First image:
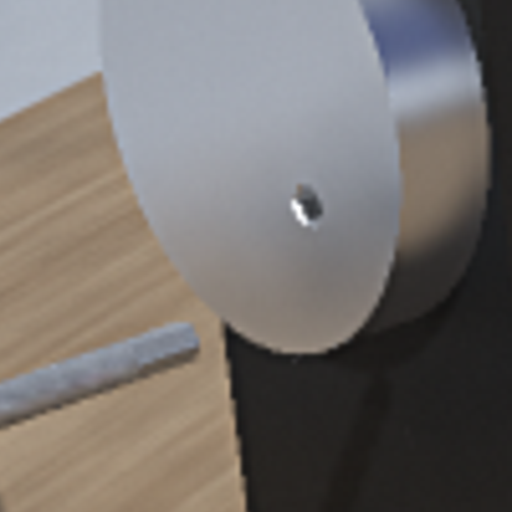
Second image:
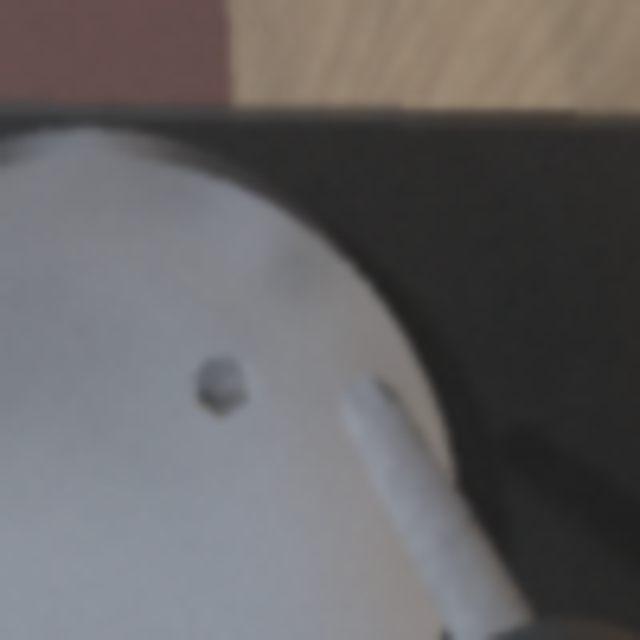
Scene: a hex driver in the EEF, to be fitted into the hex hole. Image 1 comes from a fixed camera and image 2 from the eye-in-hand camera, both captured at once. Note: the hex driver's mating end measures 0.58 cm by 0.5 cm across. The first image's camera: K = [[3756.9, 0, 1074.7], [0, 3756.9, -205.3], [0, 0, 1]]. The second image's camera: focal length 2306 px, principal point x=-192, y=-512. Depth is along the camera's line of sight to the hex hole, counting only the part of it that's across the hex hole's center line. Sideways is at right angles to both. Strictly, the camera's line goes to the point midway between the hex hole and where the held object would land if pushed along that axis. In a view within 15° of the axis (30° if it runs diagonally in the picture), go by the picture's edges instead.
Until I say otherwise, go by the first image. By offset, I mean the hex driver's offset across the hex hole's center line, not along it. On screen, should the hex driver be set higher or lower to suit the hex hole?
higher
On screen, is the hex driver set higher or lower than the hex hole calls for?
lower
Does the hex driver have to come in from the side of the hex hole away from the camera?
No
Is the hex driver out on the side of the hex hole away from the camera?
No
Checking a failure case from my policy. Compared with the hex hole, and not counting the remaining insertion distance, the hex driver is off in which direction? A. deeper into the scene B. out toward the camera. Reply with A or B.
B
